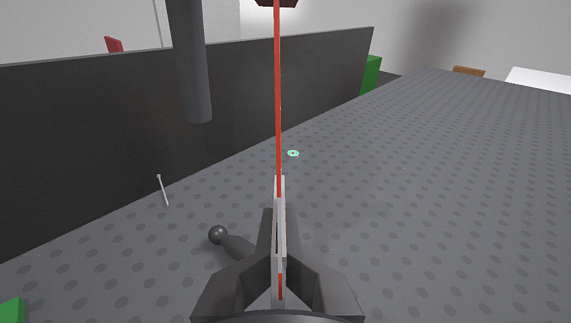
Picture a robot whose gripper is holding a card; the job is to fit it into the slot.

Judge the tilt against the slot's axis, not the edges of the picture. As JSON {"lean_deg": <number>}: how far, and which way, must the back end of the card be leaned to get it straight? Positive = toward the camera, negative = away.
{"lean_deg": 3}
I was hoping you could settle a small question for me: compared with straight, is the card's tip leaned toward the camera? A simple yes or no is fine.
Yes
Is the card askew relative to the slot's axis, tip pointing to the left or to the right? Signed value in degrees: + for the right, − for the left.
1
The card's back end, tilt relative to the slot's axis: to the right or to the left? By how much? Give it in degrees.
left, 1°
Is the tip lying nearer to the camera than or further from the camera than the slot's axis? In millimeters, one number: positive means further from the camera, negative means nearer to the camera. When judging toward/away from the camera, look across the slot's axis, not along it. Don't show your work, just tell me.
-20.1
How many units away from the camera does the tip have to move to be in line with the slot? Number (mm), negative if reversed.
20.1
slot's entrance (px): (279, 205)
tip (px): (280, 234)
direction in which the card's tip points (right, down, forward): [0.00, 0.94, 0.34]
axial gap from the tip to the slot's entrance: 1.7 mm
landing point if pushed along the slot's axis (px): (280, 238)
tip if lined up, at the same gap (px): (279, 202)
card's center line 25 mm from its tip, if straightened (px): (281, 168)
